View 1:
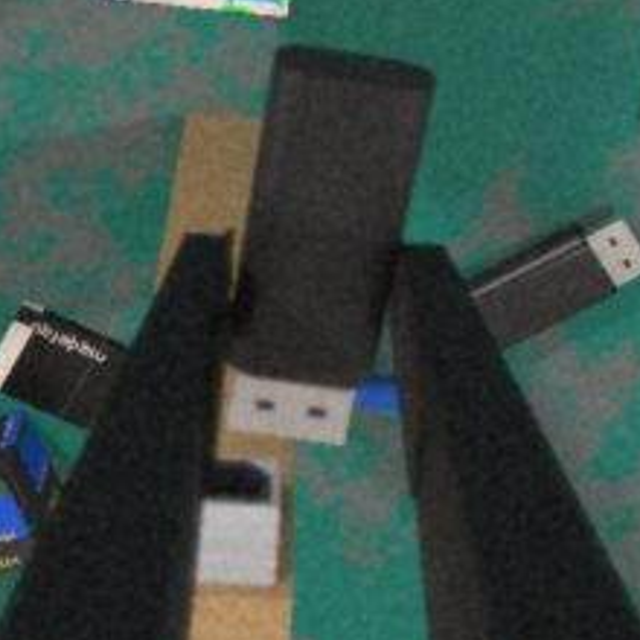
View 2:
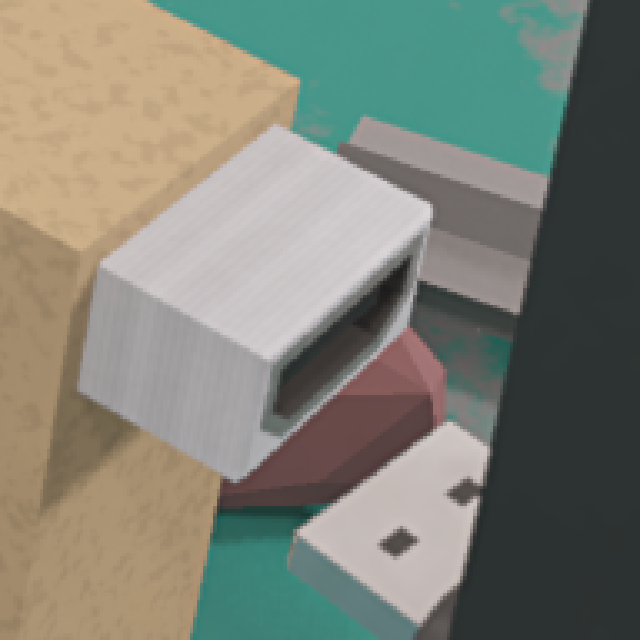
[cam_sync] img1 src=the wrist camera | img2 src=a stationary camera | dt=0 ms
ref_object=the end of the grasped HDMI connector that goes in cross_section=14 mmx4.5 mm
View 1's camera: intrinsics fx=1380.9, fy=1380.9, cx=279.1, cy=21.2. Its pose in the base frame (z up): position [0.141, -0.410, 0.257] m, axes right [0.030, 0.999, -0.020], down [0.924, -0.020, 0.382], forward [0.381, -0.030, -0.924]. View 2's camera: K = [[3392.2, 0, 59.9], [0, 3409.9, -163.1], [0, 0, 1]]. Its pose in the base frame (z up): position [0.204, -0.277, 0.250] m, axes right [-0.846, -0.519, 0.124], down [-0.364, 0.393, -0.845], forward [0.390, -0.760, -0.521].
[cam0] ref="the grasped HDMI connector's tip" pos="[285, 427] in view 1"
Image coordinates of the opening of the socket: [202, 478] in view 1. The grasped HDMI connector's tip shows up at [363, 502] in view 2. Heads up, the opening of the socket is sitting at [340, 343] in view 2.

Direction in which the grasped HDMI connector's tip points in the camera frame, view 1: [-0.16, 0.93, 0.34]
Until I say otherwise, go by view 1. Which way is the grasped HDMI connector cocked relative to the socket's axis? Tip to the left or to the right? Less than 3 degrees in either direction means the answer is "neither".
Left
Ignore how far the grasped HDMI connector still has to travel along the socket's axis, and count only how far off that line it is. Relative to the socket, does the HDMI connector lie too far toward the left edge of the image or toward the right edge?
It lies too far toward the right edge.
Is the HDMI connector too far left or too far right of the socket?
right
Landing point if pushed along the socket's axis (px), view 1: [282, 478]
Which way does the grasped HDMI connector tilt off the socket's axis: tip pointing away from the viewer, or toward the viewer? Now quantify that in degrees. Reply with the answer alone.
Toward, 2 degrees
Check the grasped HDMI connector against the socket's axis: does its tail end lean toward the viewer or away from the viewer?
Away
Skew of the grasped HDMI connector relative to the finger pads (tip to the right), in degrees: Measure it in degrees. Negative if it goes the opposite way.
-7
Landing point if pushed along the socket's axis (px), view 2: [248, 436]
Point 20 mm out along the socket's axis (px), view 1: [207, 342]
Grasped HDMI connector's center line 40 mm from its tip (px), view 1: [343, 128]
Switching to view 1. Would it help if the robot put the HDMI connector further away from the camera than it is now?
No
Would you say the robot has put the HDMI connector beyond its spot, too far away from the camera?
Yes
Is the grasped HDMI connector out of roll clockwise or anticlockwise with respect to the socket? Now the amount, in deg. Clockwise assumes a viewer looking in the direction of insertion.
0 degrees
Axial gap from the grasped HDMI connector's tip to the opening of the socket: 7.8 mm
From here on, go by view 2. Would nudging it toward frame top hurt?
No
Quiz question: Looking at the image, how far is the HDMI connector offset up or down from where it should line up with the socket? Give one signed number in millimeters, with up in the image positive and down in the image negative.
-7.2 mm
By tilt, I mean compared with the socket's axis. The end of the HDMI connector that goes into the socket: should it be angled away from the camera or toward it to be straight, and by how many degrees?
Toward the camera, 3°
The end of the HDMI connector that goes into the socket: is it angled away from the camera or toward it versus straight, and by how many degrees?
Away from the camera, 3°
